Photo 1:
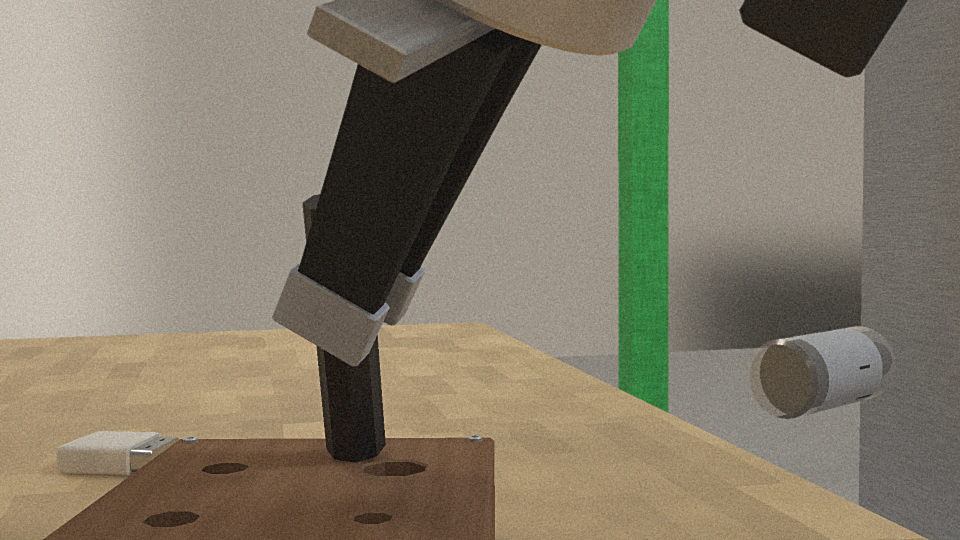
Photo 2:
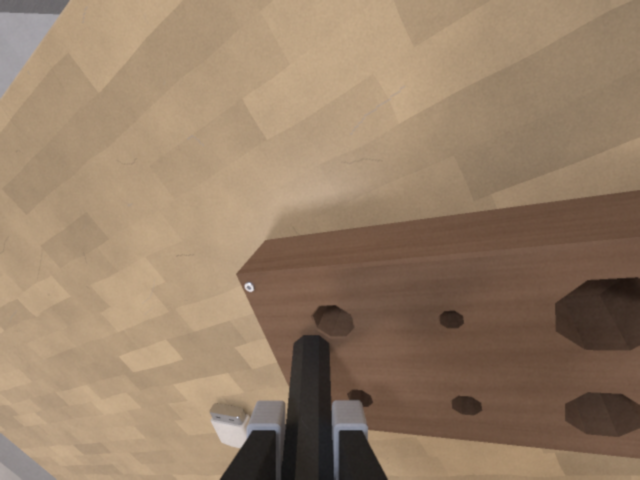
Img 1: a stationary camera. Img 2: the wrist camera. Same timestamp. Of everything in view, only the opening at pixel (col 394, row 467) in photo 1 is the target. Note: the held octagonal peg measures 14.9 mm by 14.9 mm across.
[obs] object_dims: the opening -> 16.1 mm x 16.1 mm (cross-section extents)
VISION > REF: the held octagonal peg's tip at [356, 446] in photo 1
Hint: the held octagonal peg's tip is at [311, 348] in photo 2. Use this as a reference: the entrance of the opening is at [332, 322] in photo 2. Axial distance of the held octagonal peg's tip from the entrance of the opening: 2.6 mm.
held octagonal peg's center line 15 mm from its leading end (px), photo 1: [351, 398]
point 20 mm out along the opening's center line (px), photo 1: [393, 391]
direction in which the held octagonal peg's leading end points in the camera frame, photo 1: [0.03, 0.93, 0.37]
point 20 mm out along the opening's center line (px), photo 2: [317, 361]
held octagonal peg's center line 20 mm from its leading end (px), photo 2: [310, 387]
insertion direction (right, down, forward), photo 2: [0.30, -0.49, 0.82]
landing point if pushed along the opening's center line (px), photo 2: [313, 344]
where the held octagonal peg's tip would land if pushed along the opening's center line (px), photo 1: [356, 456]

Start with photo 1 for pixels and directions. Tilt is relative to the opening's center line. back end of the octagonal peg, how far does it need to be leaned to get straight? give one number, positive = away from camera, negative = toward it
+18°

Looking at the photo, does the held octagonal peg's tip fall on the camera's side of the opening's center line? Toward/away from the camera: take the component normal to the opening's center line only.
no

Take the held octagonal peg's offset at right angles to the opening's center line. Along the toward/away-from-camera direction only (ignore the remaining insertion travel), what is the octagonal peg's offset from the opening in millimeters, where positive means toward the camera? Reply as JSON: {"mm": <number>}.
{"mm": -13.7}

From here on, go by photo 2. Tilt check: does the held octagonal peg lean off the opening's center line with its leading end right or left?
left

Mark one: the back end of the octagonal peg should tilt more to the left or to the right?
left
